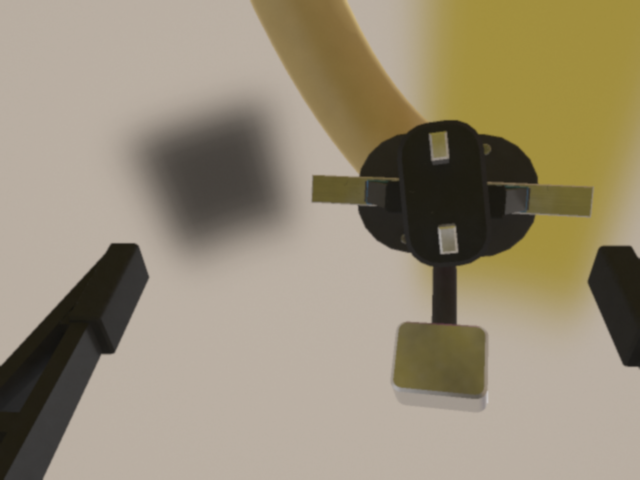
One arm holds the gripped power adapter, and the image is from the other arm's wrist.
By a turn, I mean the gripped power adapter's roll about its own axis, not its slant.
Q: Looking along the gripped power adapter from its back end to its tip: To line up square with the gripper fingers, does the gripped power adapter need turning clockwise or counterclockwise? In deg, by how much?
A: counterclockwise, 9 degrees

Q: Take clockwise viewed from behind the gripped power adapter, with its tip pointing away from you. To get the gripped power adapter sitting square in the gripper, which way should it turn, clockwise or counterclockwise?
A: counterclockwise
